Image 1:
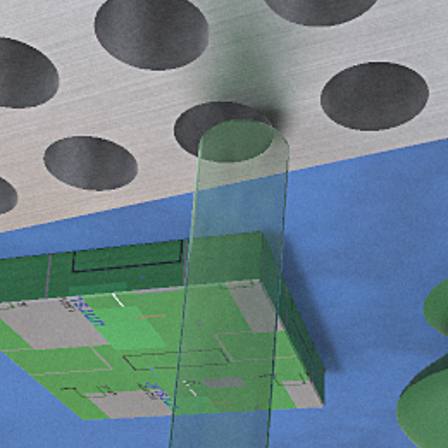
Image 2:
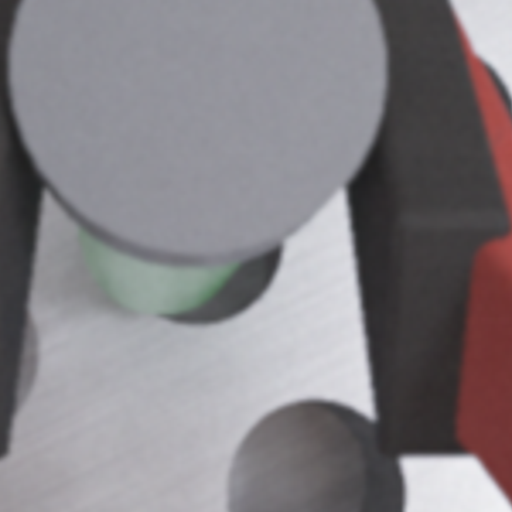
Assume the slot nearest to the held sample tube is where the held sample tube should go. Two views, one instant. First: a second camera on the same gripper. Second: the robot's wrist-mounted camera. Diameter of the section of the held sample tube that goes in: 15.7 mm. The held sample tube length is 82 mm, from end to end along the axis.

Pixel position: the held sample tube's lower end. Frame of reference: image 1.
(244, 144)
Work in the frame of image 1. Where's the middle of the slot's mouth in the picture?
(223, 133)
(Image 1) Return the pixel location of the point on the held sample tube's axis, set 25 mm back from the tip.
(233, 274)
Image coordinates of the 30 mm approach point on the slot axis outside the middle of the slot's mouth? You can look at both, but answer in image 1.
(215, 290)
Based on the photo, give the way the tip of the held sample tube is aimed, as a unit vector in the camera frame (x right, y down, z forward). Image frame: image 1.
[0.08, -0.95, 0.29]
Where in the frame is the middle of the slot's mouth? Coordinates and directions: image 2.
(198, 236)
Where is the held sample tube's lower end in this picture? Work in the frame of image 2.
(160, 233)
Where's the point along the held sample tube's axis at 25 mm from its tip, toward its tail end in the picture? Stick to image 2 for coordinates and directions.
(167, 202)
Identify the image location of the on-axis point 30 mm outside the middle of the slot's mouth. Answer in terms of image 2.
(202, 198)
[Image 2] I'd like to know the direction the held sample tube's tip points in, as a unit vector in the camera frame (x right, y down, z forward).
[-0.07, 0.30, 0.95]
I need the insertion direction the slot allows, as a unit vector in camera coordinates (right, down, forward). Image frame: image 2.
[-0.03, 0.30, 0.95]
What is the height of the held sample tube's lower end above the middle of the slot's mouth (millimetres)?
2.0 mm
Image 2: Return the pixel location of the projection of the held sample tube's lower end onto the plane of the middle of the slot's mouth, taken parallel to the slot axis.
(161, 235)
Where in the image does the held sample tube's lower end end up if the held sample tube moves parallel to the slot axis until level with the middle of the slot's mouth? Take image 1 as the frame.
(245, 134)
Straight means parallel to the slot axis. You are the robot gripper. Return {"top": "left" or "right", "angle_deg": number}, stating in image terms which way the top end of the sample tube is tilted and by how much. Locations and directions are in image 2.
{"top": "right", "angle_deg": 2}
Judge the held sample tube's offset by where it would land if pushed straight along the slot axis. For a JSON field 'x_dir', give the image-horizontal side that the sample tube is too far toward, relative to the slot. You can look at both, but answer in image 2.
left
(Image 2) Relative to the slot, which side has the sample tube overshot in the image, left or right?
Left
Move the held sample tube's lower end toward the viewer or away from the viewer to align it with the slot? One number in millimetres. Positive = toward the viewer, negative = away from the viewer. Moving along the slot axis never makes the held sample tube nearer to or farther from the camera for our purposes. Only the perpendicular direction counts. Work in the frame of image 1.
0.1
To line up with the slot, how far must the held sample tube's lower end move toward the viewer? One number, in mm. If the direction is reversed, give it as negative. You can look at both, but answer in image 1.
0.1
